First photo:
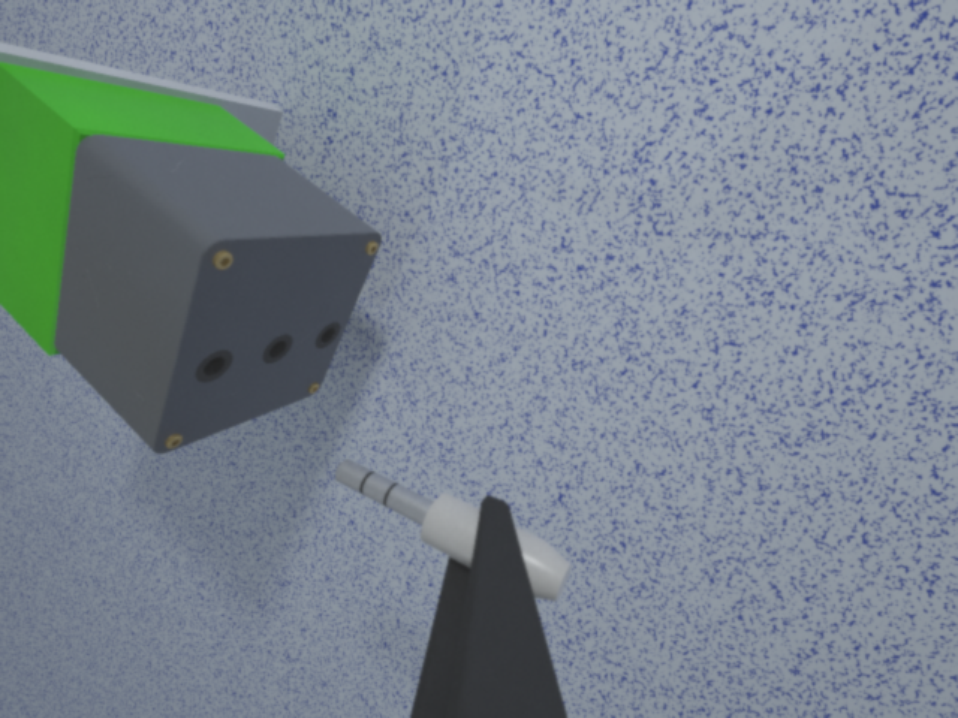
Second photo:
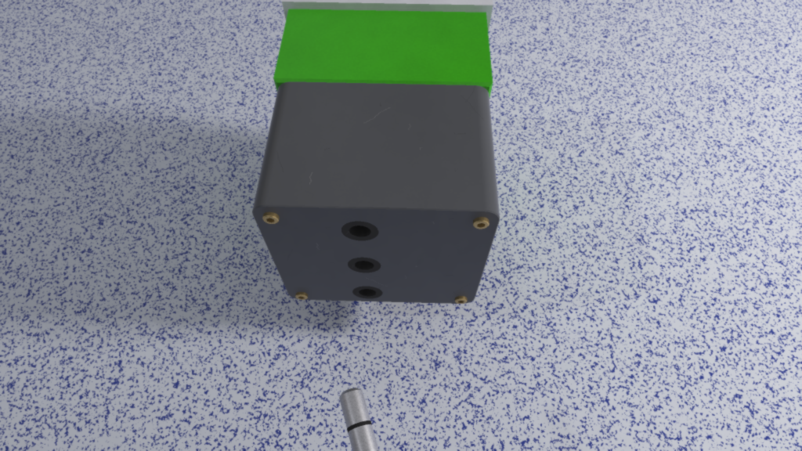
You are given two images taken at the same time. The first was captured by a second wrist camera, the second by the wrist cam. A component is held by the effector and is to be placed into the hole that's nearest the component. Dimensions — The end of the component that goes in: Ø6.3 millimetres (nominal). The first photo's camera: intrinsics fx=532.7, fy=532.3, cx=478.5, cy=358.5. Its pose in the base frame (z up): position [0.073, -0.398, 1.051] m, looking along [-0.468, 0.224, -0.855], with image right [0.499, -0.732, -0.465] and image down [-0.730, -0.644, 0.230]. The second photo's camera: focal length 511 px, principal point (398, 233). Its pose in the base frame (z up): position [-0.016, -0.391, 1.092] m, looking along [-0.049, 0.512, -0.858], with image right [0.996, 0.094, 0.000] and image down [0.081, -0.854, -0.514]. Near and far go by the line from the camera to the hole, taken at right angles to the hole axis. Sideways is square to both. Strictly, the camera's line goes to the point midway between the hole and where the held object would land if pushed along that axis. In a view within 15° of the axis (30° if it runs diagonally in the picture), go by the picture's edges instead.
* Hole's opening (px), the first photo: (214, 366)
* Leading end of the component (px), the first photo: (341, 469)
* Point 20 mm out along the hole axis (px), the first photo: (261, 410)
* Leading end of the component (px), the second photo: (349, 391)
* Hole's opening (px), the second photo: (360, 231)
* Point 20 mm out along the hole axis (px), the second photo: (355, 291)
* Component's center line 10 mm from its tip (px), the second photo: (360, 429)
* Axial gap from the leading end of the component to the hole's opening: 47 mm
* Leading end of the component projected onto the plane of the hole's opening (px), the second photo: (361, 237)
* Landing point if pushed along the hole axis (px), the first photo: (226, 362)
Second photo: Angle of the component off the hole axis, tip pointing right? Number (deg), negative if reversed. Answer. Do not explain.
-19
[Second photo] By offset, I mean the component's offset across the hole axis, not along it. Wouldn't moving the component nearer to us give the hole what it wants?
Yes
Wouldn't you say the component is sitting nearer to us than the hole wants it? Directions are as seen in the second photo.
No
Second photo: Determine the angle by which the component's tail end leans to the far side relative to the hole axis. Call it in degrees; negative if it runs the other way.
-2
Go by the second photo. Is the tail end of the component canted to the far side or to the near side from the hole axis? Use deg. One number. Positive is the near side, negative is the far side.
+2
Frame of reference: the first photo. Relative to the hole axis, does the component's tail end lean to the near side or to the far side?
Near side
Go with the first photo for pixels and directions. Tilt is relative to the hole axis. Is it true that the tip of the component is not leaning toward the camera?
Yes
